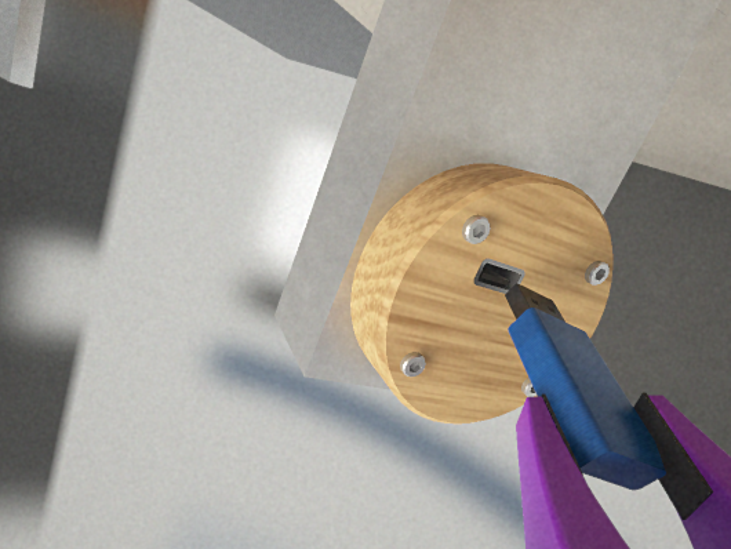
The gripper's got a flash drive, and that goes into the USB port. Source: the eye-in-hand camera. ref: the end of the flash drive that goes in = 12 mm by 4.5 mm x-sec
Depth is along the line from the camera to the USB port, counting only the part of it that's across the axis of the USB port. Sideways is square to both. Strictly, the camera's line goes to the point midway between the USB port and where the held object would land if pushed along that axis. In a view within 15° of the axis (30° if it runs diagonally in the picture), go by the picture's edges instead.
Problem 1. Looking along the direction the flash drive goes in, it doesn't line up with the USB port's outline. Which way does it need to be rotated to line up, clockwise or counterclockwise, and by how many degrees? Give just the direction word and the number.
counterclockwise 4
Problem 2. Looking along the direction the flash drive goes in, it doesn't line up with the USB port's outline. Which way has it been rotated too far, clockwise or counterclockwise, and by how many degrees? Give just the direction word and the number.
clockwise 4
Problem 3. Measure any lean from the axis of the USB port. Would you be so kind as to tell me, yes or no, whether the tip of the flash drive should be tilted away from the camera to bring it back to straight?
No
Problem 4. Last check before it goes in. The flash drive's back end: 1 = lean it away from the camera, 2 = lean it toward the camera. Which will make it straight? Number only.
1
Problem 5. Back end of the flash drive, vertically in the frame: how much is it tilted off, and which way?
21°, down
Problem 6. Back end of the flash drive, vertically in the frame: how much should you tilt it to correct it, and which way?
21°, up
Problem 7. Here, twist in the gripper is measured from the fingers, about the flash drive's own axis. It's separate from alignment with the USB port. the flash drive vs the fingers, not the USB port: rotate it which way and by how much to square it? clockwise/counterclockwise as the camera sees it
counterclockwise, 29°
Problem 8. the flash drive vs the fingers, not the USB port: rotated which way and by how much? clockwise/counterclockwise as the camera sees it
clockwise, 29°
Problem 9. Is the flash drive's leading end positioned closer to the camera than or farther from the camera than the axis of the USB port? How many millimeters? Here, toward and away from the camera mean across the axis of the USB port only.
farther, 5 mm
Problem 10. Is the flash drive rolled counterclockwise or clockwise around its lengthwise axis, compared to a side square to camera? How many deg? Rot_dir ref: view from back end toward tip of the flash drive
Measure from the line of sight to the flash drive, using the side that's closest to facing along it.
counterclockwise, 27 degrees
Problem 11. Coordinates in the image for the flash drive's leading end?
(528, 297)
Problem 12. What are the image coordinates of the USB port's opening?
(499, 277)
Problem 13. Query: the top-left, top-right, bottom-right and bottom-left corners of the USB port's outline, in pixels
(485, 262), (521, 273), (512, 291), (476, 280)
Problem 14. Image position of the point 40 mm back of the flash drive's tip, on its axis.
(602, 434)
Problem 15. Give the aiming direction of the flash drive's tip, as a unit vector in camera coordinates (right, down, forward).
[-0.01, -0.63, 0.77]
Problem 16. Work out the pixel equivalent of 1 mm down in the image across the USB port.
4.0
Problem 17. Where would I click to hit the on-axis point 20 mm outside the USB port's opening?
(556, 310)
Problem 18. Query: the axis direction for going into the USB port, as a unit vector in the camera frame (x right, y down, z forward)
[-0.32, -0.41, 0.85]
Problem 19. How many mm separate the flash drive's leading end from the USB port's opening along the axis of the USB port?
7 mm
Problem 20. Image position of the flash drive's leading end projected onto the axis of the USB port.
(517, 287)
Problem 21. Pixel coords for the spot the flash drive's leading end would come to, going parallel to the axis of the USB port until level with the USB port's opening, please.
(510, 287)
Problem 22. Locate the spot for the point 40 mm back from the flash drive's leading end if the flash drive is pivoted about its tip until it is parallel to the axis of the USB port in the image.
(683, 389)
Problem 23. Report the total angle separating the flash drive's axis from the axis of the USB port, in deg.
22 degrees
